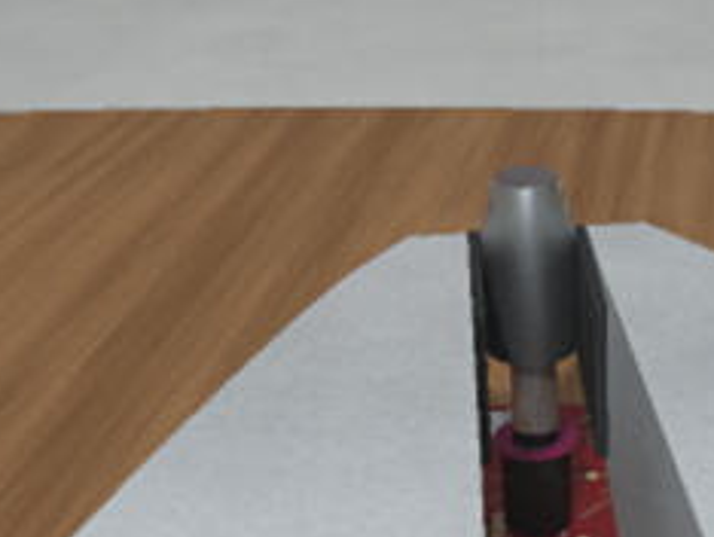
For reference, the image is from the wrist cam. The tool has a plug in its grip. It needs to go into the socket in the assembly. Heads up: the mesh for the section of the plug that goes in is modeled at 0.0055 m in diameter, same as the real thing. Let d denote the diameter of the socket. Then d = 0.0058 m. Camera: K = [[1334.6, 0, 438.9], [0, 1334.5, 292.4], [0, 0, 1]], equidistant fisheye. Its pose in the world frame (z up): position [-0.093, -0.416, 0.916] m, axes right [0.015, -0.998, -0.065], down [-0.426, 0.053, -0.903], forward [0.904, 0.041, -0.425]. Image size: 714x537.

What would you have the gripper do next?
Move the plug 3.3 mm farther from the camera. Then push it straight in.

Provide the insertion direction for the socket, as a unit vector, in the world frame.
[0.00, 0.00, -1.00]

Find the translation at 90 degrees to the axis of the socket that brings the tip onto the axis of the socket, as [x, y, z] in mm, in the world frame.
[3.3, 0.0, 0.0]

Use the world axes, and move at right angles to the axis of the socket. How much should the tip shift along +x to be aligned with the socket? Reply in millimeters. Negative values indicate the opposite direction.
3.3
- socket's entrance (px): (535, 437)
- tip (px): (535, 427)
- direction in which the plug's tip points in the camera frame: [0.07, 0.90, 0.42]
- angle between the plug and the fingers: 90°
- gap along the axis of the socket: 3.4 mm
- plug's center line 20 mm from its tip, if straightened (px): (529, 271)
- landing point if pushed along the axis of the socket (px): (536, 452)
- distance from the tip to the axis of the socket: 3.3 mm
